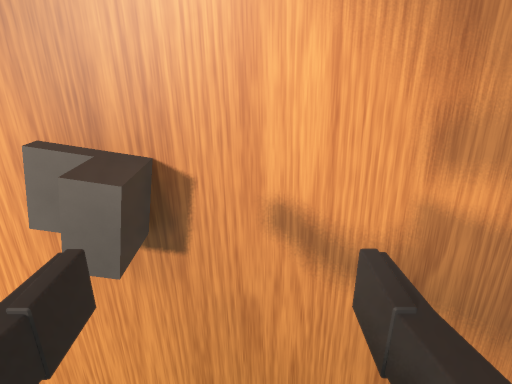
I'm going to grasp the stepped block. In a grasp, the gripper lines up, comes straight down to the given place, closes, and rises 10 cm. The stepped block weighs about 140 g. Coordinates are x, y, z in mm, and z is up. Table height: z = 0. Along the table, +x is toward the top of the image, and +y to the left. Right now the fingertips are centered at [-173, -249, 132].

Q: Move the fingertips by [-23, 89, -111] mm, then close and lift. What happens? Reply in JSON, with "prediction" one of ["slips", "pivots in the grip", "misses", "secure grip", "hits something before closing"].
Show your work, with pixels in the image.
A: Open fingertips: [38, 208] and [170, 208]
Their height above the table: 21 mm
Way in: clear.
The fingers overlap it by 37 mm from their tips.
Width at the pads: 35 mm
Once gripped, the pads press on it head-on.
Weight: about 140 g
Center of mass: [98, 204], 11 mm horizontally from the middle of where it's gripped
The pads can hold that.
Answer: {"prediction": "secure grip"}
